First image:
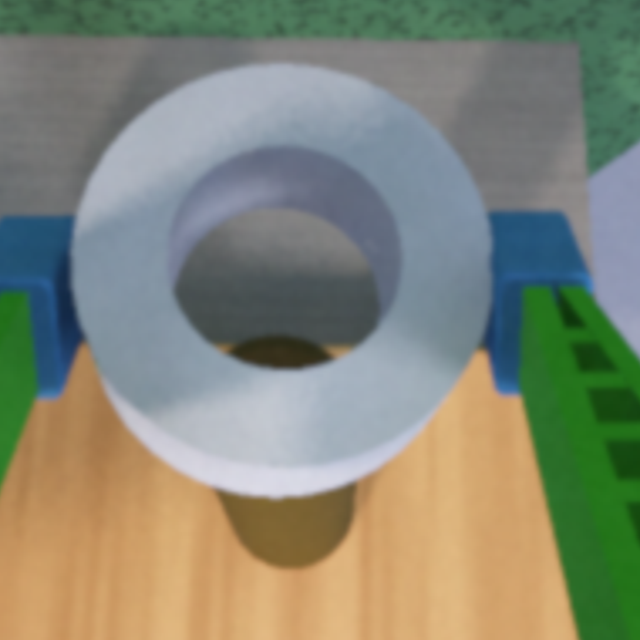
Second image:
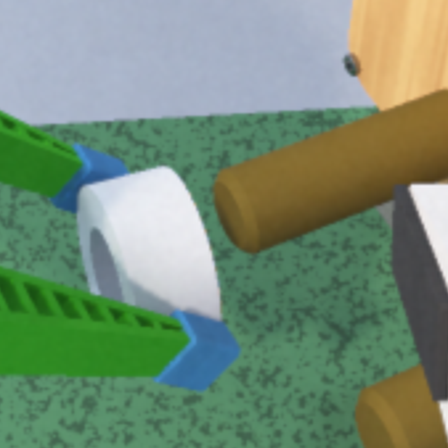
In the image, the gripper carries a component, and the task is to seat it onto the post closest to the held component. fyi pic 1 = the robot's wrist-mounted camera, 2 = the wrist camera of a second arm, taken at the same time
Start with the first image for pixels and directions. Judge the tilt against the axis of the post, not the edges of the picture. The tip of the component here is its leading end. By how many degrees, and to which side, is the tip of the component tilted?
5° to the left
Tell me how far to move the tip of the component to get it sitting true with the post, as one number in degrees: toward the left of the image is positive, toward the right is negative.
-5°
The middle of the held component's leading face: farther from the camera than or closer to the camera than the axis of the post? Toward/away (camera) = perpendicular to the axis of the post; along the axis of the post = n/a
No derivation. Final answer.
Farther
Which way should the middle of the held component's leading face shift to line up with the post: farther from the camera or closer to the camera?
Closer
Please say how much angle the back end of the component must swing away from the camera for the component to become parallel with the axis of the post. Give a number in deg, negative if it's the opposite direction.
3
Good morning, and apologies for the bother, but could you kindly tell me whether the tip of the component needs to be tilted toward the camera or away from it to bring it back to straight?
Toward
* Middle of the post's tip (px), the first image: (275, 413)
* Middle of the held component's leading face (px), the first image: (276, 306)
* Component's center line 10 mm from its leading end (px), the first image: (281, 279)
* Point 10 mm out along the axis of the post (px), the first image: (271, 390)
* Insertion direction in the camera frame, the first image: [0.01, 0.41, 0.91]
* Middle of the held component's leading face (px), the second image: (186, 256)
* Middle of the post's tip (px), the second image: (229, 215)
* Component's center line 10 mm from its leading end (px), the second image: (143, 268)
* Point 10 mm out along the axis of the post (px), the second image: (187, 230)
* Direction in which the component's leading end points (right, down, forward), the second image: [0.93, -0.21, 0.30]
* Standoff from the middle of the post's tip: 10.0 mm
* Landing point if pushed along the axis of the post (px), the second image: (226, 240)
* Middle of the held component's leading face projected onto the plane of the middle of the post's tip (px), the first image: (280, 333)
